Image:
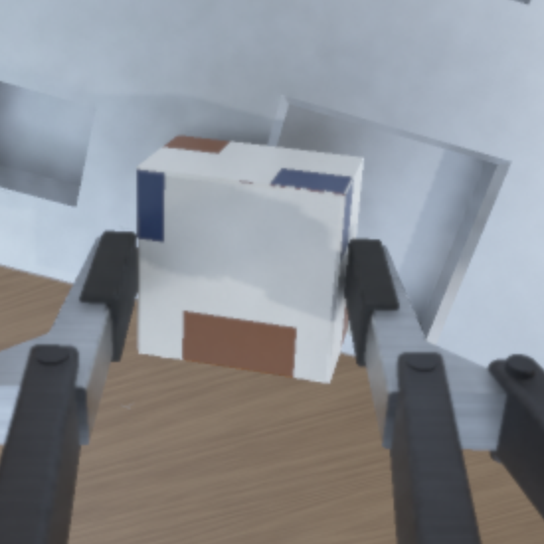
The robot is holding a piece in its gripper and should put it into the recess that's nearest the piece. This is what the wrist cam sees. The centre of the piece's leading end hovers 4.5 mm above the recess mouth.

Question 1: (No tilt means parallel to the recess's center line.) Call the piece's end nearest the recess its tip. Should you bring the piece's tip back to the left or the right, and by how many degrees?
The left, 11°

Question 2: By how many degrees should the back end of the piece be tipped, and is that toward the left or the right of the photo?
11°, toward the right.

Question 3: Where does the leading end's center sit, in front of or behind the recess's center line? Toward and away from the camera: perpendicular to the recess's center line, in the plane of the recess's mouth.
In front

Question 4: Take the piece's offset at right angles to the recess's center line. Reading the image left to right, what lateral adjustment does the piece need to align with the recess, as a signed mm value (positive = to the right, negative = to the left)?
+20.7 mm

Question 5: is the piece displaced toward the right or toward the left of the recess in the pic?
toward the left

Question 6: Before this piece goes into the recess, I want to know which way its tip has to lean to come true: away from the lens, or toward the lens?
Toward the lens

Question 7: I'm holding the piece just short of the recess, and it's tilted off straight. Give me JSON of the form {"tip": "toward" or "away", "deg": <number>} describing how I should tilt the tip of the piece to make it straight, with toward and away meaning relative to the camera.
{"tip": "toward", "deg": 3}

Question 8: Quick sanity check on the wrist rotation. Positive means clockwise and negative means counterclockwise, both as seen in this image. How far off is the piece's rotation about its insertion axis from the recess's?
-13°

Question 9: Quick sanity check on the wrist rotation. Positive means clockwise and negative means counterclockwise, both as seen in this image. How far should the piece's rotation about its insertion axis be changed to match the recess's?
13°

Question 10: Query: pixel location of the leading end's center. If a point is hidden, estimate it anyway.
(265, 233)

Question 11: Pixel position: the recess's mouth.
(361, 234)

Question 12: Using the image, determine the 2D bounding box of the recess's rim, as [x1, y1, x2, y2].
[232, 106, 499, 347]

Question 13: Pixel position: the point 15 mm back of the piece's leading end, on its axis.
(247, 260)

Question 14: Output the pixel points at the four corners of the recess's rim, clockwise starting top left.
(288, 106), (499, 167), (426, 347), (232, 296)

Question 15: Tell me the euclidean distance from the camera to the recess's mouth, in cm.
19.3 cm

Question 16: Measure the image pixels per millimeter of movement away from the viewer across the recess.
4.2

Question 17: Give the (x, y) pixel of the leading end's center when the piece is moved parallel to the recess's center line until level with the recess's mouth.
(266, 224)

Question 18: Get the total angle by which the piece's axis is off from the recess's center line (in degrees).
11°
